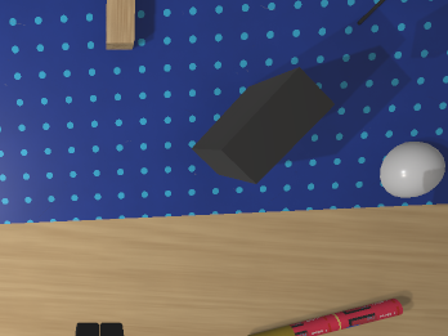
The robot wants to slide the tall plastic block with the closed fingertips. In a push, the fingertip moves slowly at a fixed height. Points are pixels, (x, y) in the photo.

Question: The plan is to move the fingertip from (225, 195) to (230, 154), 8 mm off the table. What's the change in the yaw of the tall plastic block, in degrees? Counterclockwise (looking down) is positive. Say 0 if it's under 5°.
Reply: -10
